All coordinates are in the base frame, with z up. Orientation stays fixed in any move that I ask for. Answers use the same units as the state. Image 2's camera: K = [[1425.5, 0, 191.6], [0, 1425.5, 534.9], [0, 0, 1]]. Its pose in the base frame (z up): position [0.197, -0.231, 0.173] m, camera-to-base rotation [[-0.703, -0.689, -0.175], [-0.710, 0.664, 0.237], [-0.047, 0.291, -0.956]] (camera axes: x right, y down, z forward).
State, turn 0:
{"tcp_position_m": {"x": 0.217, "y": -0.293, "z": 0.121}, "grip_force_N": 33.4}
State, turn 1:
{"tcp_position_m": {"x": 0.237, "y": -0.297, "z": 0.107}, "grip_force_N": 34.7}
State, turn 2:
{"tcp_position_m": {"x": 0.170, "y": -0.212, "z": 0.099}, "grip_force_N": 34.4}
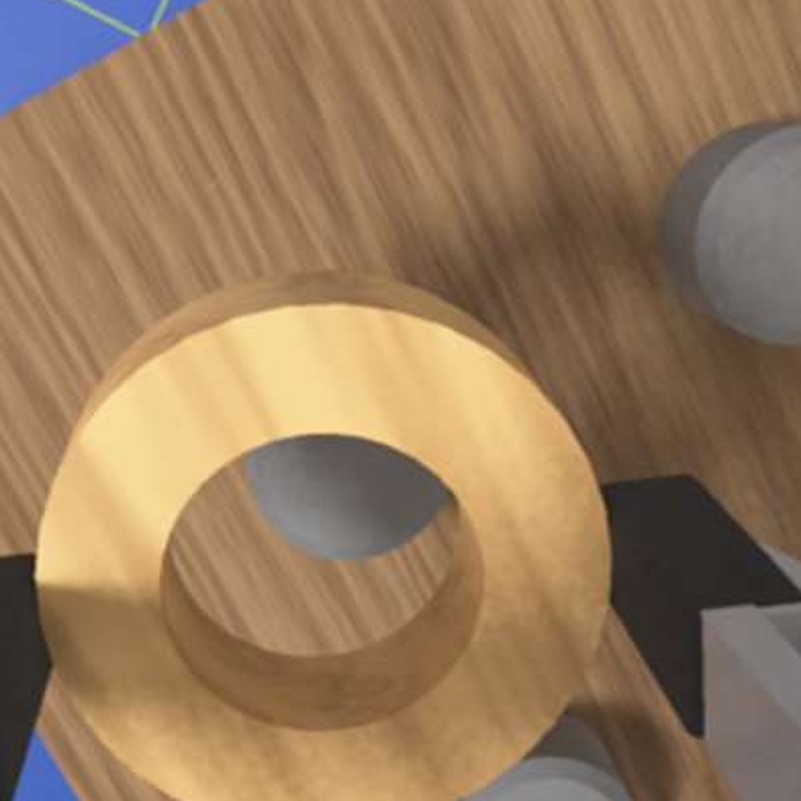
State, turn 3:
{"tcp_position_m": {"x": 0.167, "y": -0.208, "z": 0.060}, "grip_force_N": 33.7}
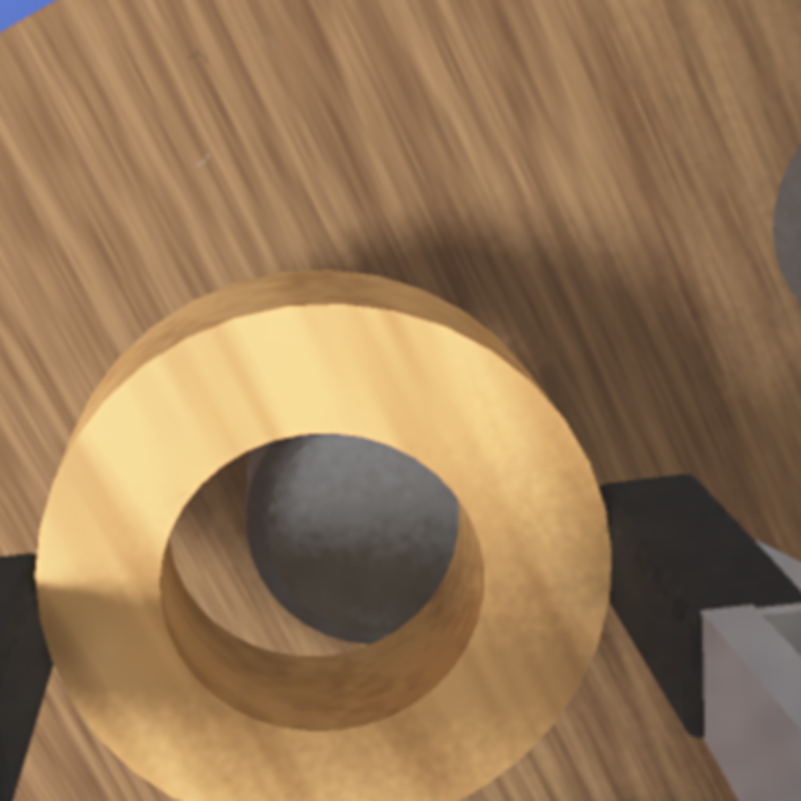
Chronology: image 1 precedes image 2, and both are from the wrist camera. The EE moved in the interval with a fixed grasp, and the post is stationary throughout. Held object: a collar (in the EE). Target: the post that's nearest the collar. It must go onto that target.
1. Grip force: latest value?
33.7 N
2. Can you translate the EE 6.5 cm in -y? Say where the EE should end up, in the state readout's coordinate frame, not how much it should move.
{"x": 0.167, "y": -0.273, "z": 0.060}
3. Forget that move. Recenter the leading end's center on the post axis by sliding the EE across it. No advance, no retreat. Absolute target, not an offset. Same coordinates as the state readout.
{"x": 0.162, "y": -0.212, "z": 0.060}
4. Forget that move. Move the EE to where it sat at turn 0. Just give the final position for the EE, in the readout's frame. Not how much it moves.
{"x": 0.217, "y": -0.293, "z": 0.121}
